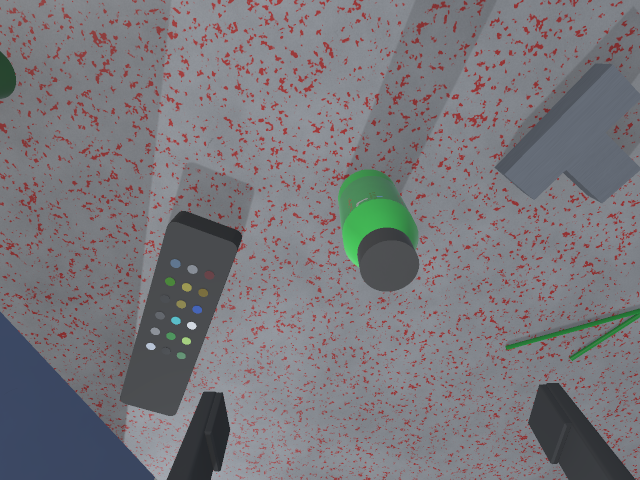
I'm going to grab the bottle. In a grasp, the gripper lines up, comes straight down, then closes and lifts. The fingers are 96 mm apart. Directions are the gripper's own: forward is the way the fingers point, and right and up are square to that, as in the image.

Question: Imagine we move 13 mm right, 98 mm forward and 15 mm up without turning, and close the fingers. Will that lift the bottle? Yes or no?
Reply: Yes
